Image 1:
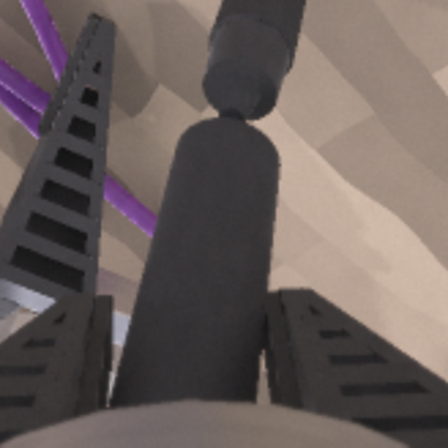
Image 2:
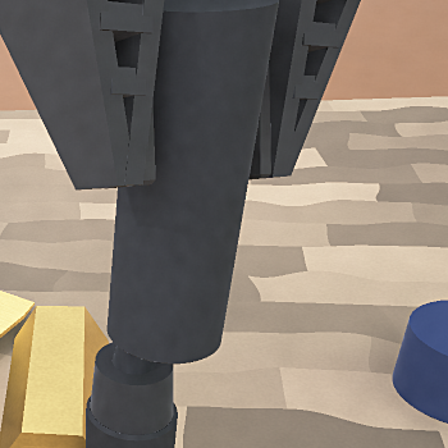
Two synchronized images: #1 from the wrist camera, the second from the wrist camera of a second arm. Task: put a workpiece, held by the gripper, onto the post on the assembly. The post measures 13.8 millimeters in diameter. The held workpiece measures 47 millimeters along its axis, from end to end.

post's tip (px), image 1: (231, 118)
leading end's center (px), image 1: (227, 159)
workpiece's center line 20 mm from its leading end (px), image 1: (207, 270)
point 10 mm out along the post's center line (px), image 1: (218, 167)
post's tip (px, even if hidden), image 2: (135, 328)
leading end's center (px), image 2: (162, 333)
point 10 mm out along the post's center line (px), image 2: (138, 275)
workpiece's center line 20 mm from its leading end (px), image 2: (177, 212)
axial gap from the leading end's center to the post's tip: 2 mm
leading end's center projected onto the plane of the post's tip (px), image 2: (161, 346)
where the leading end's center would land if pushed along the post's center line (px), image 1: (230, 148)
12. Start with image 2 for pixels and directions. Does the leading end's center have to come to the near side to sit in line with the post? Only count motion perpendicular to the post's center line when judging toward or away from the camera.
no
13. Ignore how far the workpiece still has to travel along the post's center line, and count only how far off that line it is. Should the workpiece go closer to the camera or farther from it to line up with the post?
Farther
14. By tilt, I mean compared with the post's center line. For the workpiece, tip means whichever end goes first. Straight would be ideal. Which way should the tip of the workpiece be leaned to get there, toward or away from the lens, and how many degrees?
Away from the lens, 3°
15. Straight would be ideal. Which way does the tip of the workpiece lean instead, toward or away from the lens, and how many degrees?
Toward the lens, 3°
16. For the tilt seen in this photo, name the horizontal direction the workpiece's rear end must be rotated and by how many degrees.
Left, 2°
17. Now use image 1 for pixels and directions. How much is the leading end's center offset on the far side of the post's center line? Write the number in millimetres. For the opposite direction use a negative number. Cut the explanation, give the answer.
6
